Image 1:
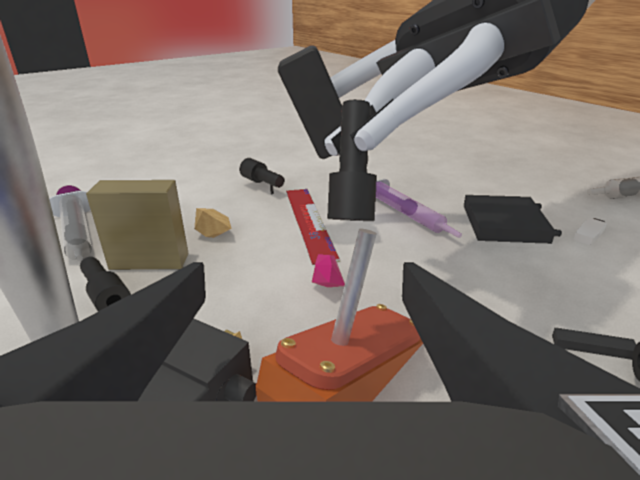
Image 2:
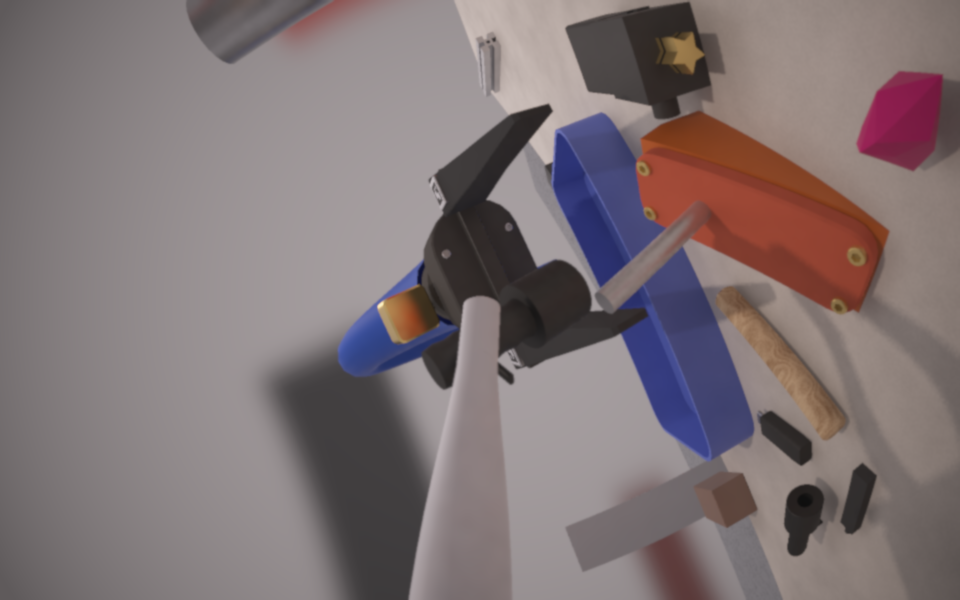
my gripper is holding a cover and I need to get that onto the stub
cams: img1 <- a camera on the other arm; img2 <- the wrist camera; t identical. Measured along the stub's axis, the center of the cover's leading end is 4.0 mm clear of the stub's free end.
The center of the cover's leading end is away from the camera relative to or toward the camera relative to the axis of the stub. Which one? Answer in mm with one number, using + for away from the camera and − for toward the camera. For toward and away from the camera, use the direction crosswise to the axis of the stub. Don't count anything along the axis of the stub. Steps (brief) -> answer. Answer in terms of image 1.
Image 1: leading end at [350, 220], stub at [367, 231]
Image 2: leading end at [568, 288], stub at [604, 303]
Let g be the gap along the axis, d the offset away from image 1's camera, and s the offset to the right in image 1
s ≈ -7.4 mm
In image 1 it looks 2.5 mm out along the axis: 0.98 g + 0.2 d = 2.5
In image 2 it looks 4.8 mm out along the axis: 0.92 g - 0.36 d + 0.16 s = 4.8
Solving: g = 3.9 mm, d = -6.6 mm
Answer: -6.6
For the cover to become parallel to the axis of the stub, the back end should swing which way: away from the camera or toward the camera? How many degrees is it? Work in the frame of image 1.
12° toward
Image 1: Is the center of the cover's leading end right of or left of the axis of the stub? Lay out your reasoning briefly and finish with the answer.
Leading end at [350, 220], stub at [367, 231]
Gap along the axis ≈ 4.0 mm
Pushed straight on, it lands at [348, 230]
Its miss has a component of 19.2 px left
Scale that way ≈ 2.59 px/mm
Offset = 19.2 / 2.59 = 7.4 mm
Answer: left
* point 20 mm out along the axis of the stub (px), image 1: [380, 181]
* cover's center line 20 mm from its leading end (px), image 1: [353, 167]
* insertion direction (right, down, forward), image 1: [-0.22, 0.95, 0.24]
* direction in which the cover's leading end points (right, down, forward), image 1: [-0.05, 1.00, 0.02]
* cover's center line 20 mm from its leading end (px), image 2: [513, 323]
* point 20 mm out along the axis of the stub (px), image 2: [550, 350]
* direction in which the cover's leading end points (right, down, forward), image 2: [0.79, -0.44, 0.43]
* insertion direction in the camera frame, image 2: [0.77, -0.61, 0.20]
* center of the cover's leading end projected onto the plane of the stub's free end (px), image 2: [578, 280]
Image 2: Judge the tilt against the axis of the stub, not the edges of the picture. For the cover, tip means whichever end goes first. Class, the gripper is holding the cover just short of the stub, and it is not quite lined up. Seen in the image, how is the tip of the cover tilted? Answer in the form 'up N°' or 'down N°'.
down 6°
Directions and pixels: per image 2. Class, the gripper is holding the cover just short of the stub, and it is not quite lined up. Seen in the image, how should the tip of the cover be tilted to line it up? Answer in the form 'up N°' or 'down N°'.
up 6°
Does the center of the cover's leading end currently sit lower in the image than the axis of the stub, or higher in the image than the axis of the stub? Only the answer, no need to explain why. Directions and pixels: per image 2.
higher
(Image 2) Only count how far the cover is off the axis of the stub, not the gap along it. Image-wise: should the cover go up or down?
Down
